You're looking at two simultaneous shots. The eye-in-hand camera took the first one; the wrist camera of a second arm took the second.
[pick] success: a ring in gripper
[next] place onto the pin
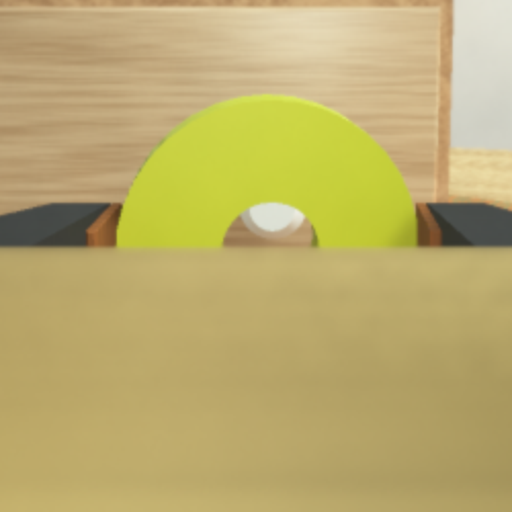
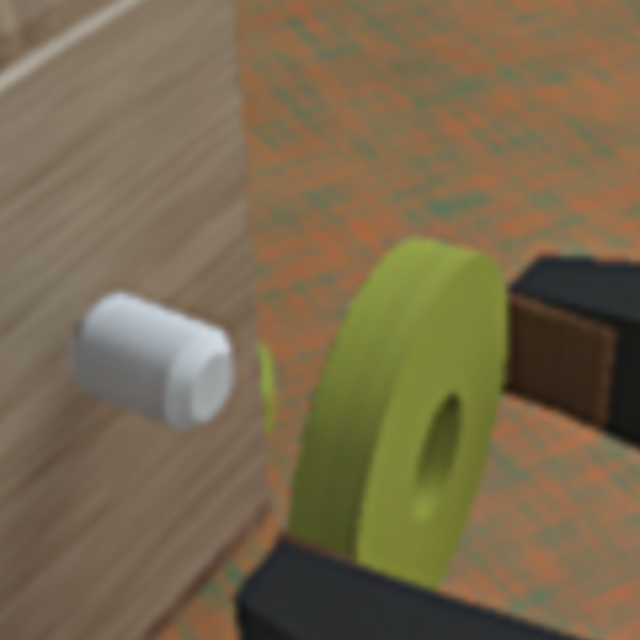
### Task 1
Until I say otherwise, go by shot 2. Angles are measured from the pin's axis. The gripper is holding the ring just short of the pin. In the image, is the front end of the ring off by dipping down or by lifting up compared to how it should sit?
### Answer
down
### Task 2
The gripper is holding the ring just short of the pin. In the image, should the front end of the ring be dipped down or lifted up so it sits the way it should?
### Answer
up
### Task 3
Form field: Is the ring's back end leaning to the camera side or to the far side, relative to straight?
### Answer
The back end leans 5° to the far side.
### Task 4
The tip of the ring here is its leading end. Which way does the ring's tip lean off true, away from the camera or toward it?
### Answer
Toward
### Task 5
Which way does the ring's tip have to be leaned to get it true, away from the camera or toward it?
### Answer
Away
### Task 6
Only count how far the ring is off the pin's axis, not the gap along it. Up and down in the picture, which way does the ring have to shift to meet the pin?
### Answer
Down
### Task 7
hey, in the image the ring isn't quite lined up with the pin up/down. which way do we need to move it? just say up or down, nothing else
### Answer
down
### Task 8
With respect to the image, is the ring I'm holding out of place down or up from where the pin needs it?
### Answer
up
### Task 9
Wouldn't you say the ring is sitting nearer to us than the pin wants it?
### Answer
Yes
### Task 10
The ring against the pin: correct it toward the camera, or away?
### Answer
away
